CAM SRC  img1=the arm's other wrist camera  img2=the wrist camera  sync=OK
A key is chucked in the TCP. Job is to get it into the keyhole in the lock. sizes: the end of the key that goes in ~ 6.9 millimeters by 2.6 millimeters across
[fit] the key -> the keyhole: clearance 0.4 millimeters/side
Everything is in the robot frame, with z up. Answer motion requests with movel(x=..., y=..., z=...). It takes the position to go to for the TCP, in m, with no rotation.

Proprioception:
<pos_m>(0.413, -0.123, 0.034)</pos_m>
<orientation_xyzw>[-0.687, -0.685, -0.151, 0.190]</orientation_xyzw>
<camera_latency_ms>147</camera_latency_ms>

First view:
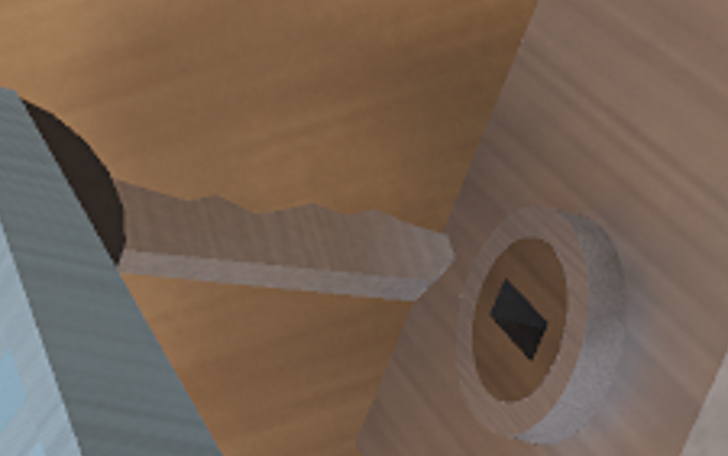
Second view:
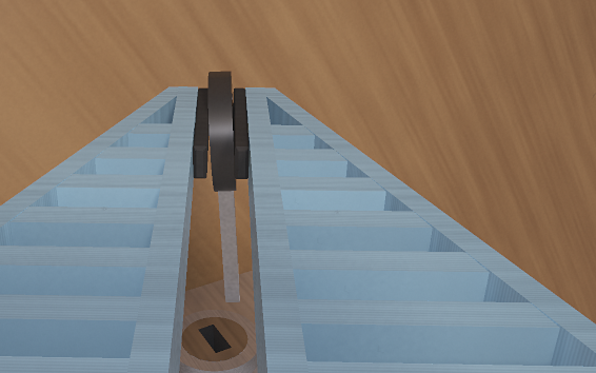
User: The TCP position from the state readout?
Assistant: (0.413, -0.123, 0.034)
